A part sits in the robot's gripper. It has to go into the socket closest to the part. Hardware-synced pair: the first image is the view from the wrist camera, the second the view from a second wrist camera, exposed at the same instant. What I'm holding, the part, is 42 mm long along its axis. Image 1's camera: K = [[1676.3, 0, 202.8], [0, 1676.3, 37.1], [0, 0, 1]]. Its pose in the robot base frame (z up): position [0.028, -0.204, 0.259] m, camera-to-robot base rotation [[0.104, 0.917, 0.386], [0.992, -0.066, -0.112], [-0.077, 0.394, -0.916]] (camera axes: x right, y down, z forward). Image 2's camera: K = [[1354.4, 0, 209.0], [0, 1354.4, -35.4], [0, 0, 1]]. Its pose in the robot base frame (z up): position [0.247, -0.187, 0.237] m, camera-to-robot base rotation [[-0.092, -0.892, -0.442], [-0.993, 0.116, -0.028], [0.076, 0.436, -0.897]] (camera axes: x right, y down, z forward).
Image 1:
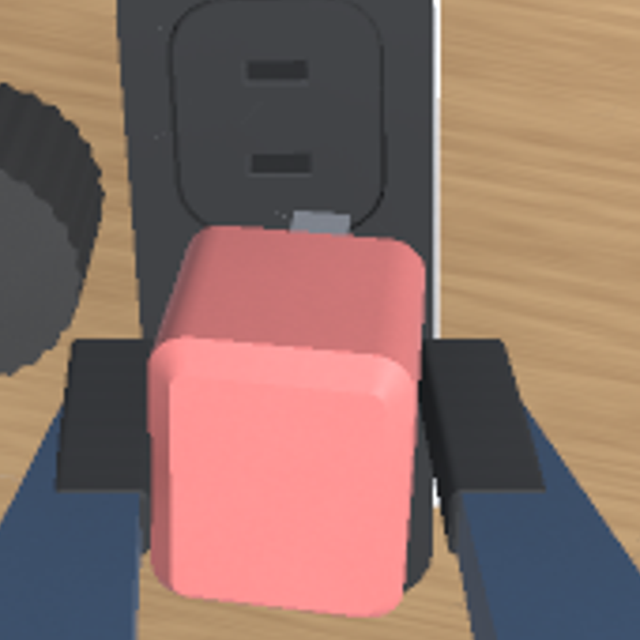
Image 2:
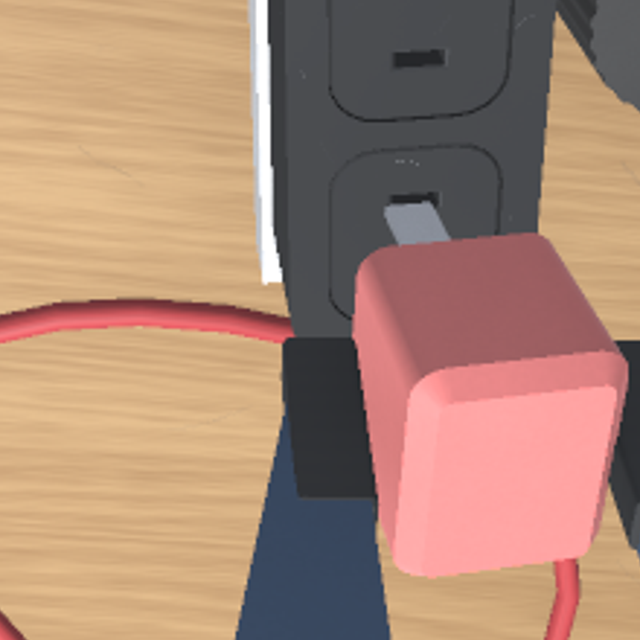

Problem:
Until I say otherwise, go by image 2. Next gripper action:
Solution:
Tilt the part's back end 5 degrees left, pivoting on its tip. Turn it 3 degrees counterclockwise, as seen from its back end. Move the part 2 mm right and 12 mm farther from the camera. Then guide it straight in.
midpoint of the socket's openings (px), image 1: (277, 119)
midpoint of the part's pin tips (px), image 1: (320, 264)
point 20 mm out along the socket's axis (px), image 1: (270, 198)
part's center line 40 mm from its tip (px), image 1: (277, 482)
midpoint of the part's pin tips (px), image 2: (403, 245)
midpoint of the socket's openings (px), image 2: (414, 236)
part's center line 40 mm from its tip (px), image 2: (509, 467)
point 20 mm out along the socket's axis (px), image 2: (445, 326)
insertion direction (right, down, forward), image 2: [-0.08, -0.44, 0.90]
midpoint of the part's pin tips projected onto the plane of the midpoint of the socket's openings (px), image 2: (381, 178)
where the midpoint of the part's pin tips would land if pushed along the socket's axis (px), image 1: (322, 198)
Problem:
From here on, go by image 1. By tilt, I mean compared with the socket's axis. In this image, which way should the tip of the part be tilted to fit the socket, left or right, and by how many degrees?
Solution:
Left, 5 degrees
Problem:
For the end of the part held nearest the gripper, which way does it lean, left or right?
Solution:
left
